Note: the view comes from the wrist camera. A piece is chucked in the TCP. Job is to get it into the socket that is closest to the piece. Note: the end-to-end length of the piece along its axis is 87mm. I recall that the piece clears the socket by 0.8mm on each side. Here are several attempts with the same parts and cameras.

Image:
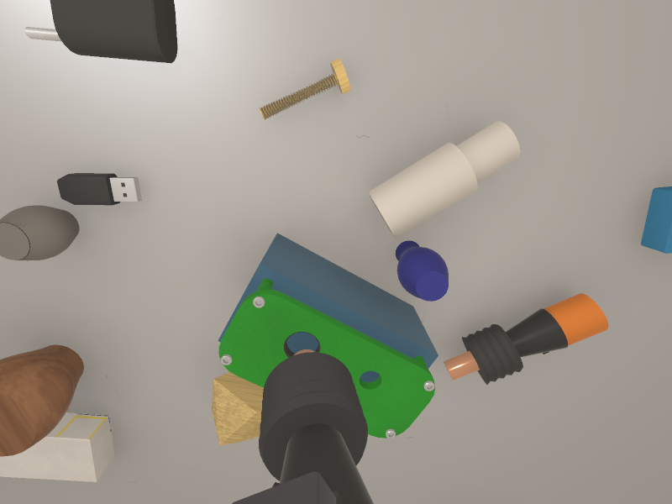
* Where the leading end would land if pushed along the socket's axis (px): (307, 346)
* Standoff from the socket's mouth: 10.5 mm

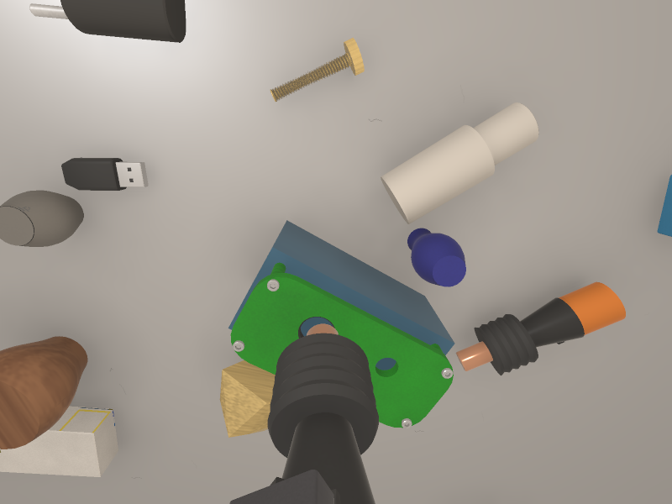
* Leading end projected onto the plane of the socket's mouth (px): (322, 324)
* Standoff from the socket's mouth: 8.1 mm

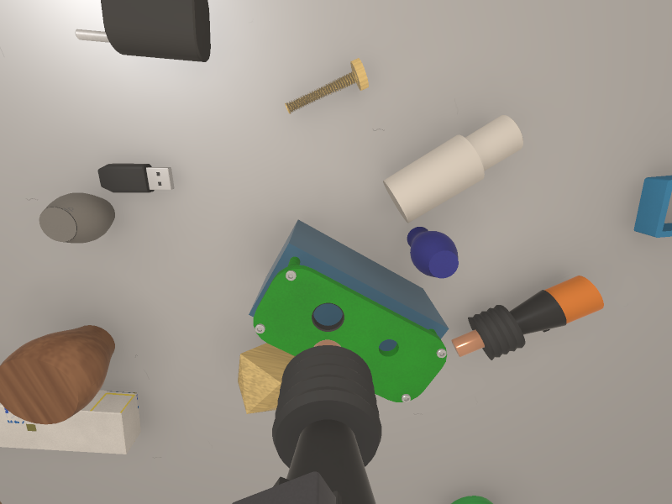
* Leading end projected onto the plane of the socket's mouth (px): (327, 316)
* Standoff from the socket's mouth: 26.7 mm

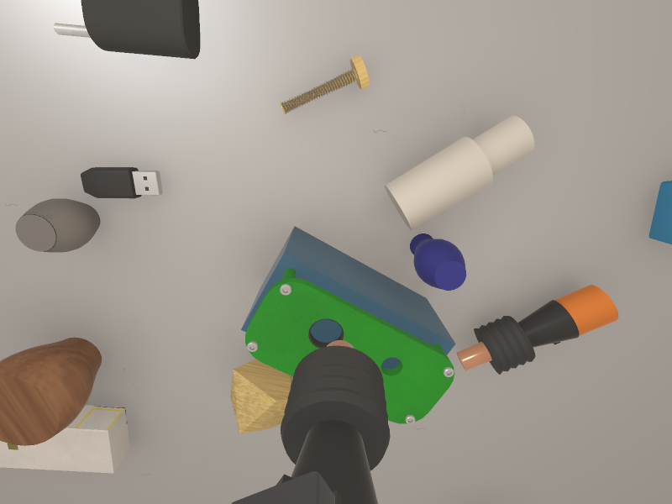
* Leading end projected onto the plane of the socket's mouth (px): (338, 331)
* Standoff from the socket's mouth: 14.7 mm
